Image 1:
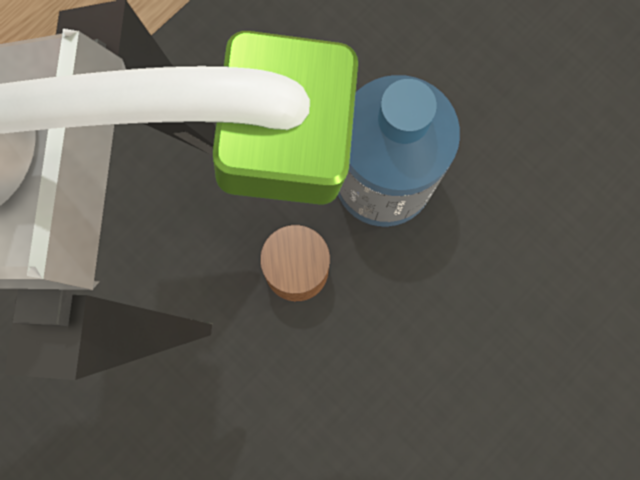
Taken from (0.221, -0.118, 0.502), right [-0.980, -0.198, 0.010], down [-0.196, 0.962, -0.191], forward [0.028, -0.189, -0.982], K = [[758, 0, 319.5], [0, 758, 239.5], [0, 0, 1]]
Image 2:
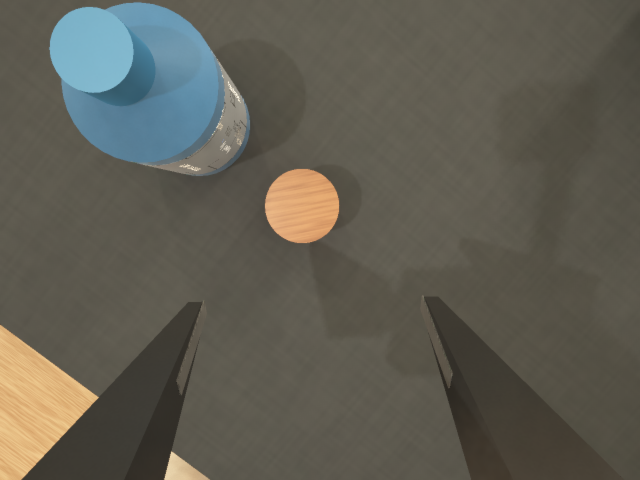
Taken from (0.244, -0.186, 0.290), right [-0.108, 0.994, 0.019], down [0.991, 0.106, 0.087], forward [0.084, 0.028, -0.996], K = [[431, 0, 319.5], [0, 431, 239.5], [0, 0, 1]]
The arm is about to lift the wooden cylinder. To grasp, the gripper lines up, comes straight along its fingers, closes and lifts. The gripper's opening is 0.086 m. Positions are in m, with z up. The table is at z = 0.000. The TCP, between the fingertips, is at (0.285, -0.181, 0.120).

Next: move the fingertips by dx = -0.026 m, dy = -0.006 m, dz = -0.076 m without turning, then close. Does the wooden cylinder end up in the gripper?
No.
